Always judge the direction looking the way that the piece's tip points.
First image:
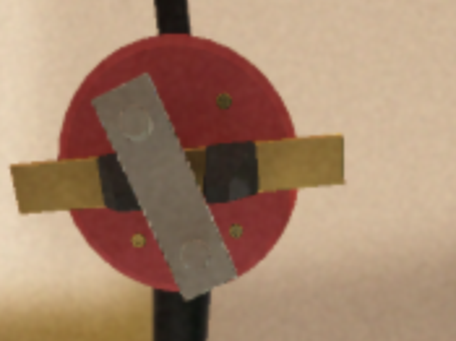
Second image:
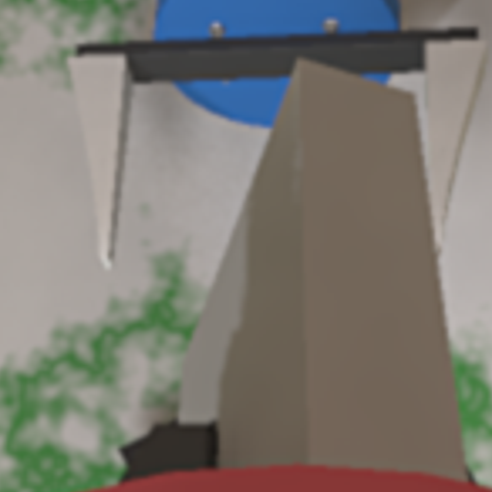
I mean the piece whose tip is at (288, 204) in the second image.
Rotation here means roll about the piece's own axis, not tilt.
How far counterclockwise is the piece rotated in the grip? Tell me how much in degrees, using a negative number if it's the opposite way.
-19
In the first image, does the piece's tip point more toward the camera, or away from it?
Toward
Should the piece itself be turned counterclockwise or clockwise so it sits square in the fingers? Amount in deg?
Counterclockwise, 19°
